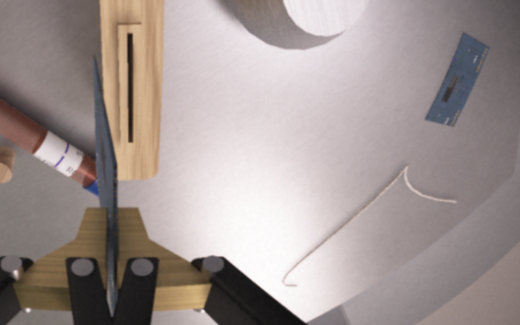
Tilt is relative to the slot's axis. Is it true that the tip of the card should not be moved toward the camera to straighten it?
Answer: No
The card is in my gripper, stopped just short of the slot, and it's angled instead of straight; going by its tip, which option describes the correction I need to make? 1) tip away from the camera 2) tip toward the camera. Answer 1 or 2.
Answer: 2
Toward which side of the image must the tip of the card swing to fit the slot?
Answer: Right
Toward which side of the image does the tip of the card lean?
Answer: Left
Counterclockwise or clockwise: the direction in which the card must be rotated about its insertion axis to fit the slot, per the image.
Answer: counterclockwise
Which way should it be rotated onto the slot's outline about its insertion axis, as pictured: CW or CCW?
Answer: CCW
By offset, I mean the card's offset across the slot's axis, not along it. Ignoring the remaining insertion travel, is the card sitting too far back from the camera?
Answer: Yes.
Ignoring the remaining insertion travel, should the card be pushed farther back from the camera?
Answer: No.
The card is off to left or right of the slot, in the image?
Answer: Left
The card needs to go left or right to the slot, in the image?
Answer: Right
